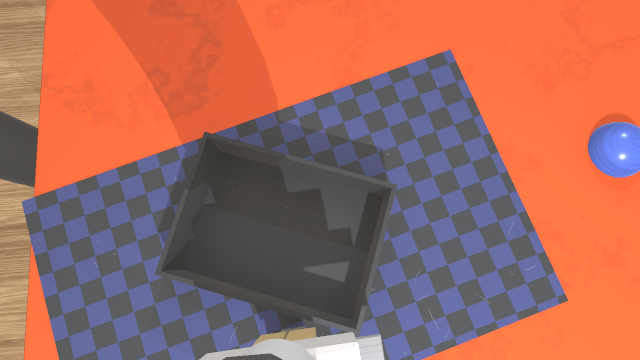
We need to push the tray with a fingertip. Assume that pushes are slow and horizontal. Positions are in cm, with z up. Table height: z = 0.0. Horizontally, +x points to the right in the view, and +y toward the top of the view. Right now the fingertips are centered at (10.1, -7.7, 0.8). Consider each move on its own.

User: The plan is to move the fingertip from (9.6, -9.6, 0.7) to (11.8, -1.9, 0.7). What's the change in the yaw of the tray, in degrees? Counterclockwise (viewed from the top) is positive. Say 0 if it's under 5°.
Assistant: 23

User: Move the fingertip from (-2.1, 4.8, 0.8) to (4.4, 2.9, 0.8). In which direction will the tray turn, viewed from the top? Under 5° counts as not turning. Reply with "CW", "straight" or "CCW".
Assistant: straight

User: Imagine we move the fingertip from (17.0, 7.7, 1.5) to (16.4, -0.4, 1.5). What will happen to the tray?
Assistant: It slides, and turns clockwise by about 35° (seen from above).

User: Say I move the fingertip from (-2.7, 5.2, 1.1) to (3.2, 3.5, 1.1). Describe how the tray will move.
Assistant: It slides along with almost no turn.

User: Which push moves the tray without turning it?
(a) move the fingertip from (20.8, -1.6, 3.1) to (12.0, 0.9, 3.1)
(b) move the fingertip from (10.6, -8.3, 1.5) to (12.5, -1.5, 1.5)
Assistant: (a)
